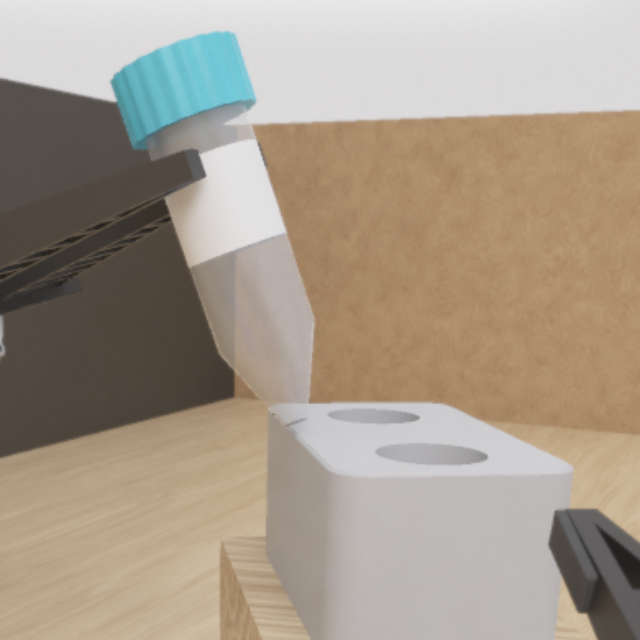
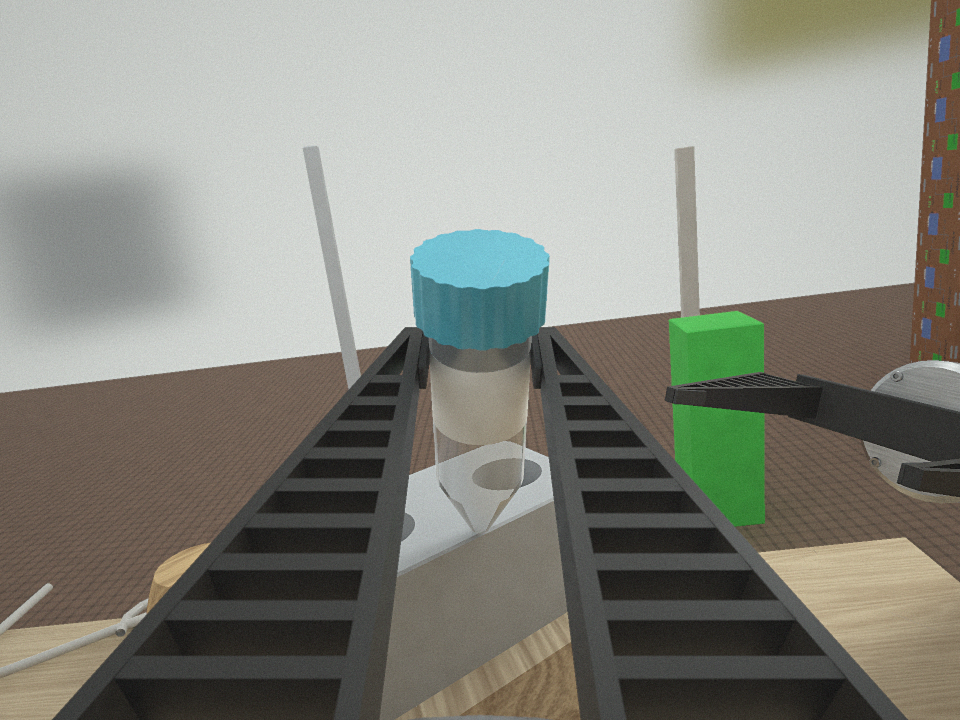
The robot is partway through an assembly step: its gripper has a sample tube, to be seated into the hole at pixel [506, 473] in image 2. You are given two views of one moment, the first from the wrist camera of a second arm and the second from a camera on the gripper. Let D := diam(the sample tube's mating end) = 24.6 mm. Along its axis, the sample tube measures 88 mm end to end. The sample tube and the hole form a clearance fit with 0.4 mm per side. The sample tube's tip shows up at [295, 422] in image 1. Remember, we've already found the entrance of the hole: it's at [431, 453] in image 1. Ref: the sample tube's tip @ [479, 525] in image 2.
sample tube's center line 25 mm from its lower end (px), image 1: [262, 325]
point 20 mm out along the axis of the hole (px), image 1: [437, 364]
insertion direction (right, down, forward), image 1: [-0.02, 0.95, 0.30]
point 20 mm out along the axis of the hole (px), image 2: [500, 421]
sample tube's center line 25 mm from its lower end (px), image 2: [479, 465]
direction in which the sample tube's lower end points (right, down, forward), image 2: [0.00, 0.83, 0.56]
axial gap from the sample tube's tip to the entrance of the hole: 2 mm
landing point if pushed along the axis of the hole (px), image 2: [480, 532]
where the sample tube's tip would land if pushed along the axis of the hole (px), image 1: [295, 431]
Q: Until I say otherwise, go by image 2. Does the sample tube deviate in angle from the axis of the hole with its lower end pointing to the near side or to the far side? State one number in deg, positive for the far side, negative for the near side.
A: 19.5
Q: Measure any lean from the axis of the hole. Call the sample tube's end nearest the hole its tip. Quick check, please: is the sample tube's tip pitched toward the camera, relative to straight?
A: No
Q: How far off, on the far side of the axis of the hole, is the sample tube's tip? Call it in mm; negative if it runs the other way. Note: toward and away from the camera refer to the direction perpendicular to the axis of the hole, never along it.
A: -38
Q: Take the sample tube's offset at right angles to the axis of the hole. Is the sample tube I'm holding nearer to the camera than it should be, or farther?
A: It's nearer than it should be.
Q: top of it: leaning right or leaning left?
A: right
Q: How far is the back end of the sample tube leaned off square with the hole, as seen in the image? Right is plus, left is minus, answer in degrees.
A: 6.0°
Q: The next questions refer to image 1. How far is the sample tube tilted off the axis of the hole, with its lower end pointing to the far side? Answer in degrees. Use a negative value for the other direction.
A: -0.2
